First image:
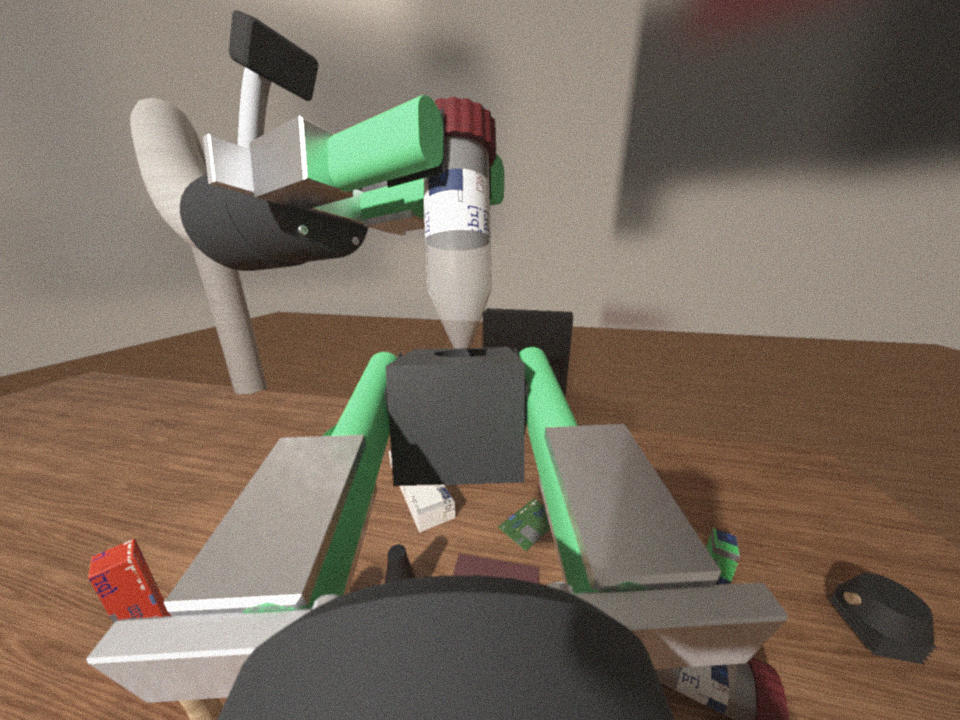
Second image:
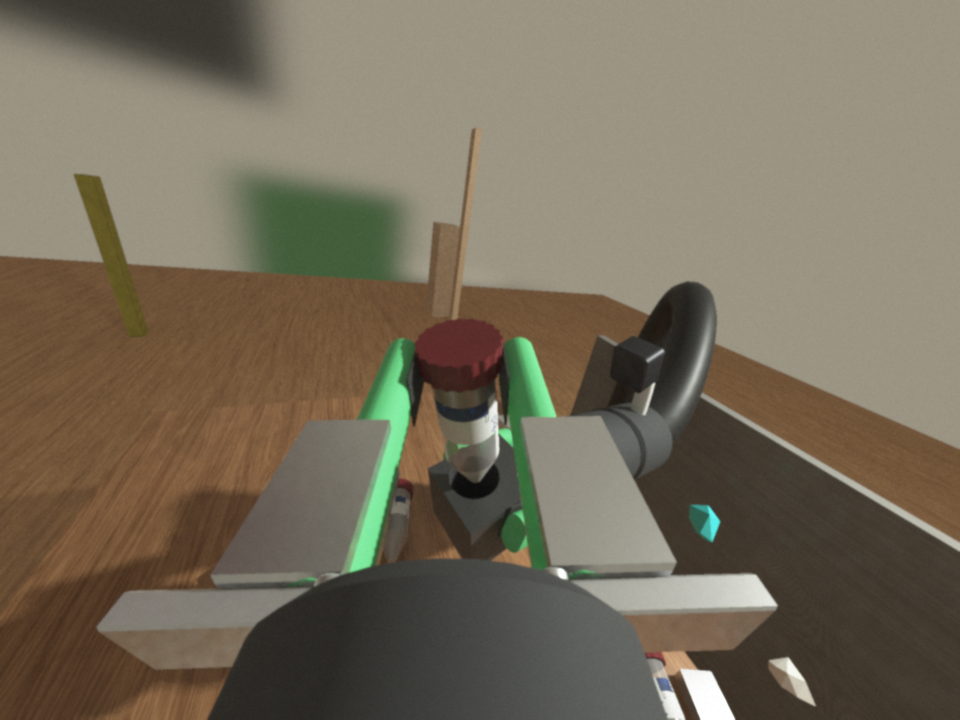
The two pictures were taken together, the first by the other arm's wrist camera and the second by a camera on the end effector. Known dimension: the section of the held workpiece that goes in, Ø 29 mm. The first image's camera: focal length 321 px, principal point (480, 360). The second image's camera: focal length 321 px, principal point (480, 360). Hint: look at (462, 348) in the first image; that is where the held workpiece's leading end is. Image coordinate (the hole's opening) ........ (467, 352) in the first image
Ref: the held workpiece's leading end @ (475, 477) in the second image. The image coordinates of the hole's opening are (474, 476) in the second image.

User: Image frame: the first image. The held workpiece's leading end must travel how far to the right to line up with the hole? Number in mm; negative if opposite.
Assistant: 2.2
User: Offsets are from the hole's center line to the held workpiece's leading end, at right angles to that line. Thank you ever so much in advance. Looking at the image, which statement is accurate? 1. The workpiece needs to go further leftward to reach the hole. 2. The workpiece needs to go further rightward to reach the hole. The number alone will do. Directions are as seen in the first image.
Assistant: 2
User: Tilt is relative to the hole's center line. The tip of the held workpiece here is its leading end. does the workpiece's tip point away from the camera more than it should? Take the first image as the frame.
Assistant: no
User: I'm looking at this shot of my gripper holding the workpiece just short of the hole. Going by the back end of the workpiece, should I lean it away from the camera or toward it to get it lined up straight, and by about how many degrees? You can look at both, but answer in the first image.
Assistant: Toward the camera, 5°
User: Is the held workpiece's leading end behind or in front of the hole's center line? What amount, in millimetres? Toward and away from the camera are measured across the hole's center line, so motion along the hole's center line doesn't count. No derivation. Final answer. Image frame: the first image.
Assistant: 0.7 mm behind
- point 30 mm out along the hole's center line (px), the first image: (465, 284)
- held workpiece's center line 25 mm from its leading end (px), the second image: (472, 450)
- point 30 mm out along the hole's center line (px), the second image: (474, 441)
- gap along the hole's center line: 2.1 mm
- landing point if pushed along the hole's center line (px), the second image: (475, 479)
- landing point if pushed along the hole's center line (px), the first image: (462, 352)
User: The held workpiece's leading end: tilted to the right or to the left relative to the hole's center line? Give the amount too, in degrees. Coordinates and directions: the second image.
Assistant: 4° right
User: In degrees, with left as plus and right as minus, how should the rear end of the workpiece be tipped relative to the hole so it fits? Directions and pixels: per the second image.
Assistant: -4°
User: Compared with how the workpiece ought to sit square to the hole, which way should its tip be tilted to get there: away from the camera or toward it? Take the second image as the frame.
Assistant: Toward it
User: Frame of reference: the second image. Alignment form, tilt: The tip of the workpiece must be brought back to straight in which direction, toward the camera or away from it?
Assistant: The tip must be brought back 3° toward the camera.
